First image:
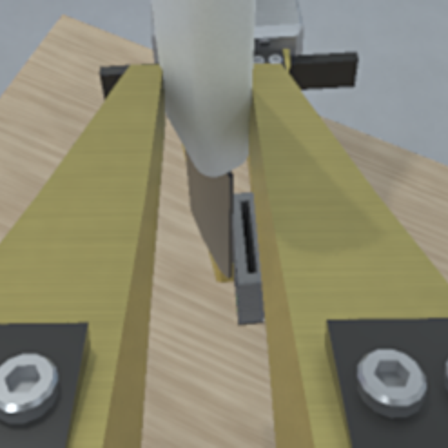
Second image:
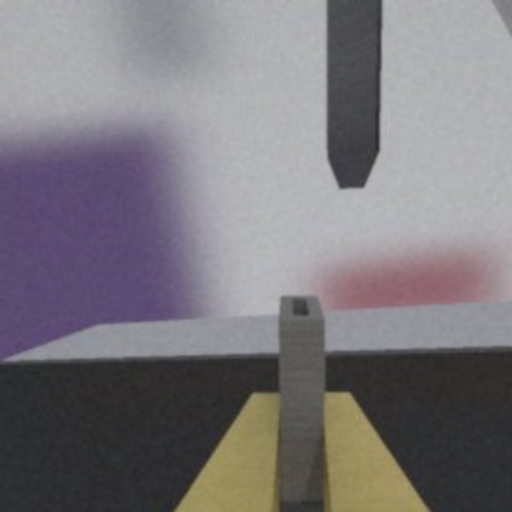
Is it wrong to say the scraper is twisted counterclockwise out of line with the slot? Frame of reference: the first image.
No
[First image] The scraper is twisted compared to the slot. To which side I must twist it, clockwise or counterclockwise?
Clockwise
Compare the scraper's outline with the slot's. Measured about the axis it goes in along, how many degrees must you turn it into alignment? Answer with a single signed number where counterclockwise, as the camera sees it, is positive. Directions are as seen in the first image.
-24 degrees
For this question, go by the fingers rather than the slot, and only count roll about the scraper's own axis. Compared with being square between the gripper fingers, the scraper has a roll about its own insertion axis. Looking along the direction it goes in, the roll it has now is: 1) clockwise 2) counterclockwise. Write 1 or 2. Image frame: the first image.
2
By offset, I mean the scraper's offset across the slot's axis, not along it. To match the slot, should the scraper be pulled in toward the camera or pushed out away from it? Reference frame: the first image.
Pushed out
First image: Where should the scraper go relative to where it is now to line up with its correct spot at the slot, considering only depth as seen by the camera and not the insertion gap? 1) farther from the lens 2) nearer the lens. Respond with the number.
1
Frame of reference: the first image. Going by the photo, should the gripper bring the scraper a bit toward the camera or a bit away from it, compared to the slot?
A bit away from the camera, 16.5 mm.
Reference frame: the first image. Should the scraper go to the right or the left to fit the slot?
It should go to the right.
